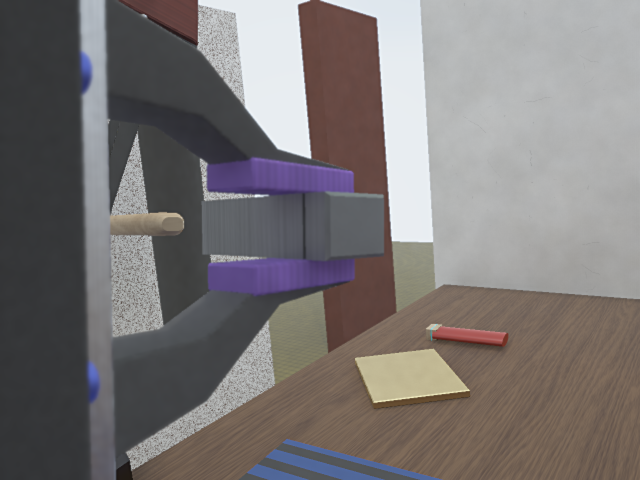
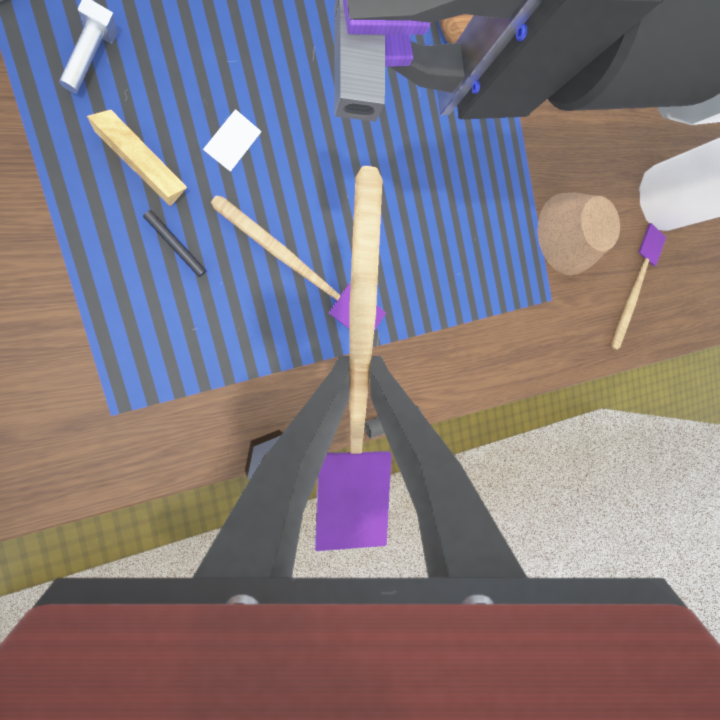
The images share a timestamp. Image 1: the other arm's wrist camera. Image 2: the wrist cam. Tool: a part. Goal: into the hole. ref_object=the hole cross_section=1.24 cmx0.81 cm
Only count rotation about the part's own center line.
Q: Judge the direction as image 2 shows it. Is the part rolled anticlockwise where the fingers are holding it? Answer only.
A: no
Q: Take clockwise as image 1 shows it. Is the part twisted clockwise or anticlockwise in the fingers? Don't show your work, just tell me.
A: anticlockwise
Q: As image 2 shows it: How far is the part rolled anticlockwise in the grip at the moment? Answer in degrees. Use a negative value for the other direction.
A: -13.5
